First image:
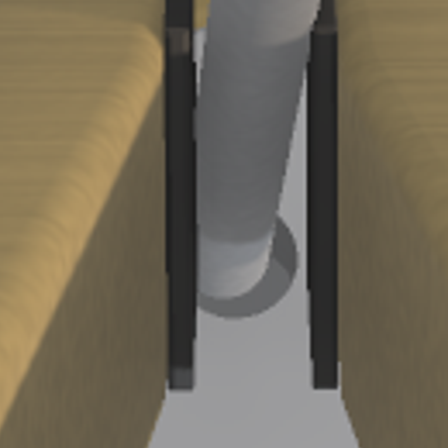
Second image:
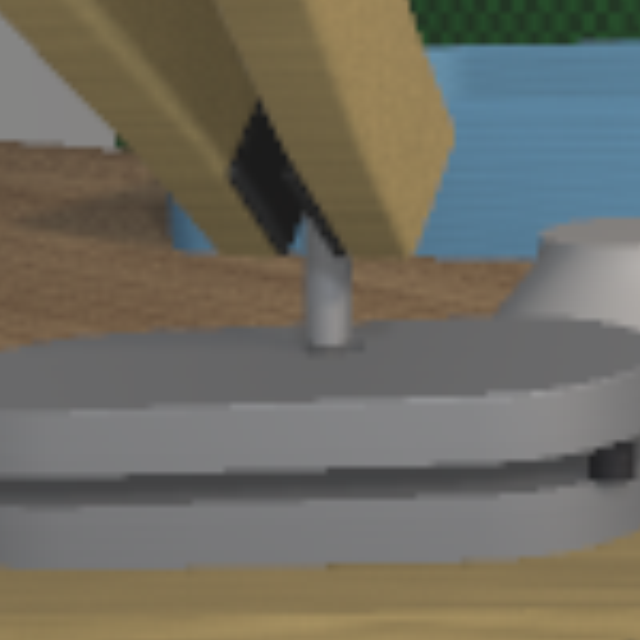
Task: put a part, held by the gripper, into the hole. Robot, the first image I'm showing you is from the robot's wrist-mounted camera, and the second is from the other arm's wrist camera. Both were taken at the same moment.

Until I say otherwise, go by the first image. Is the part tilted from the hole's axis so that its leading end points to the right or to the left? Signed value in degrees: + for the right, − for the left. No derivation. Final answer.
-4.0
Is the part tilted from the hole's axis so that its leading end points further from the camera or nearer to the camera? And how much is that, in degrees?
0.3° further
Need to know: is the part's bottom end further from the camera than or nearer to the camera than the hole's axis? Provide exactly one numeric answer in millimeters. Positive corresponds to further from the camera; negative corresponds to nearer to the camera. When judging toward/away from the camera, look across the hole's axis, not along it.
-0.1
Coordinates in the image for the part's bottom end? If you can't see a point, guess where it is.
(221, 258)
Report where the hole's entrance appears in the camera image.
(235, 258)
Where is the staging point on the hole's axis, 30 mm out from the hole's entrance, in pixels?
(230, 29)
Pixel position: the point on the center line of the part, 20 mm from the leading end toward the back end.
(245, 115)
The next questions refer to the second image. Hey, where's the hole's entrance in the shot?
(335, 348)
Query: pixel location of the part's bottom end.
(328, 345)
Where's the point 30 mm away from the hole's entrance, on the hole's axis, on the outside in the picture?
(315, 80)
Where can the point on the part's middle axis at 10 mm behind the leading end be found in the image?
(327, 258)
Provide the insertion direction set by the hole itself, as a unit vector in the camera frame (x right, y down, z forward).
[0.07, 0.95, 0.29]
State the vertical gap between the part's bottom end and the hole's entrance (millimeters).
0.3
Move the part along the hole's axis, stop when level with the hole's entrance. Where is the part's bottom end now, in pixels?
(328, 347)
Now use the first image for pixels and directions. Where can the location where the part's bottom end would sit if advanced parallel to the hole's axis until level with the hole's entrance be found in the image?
(221, 260)
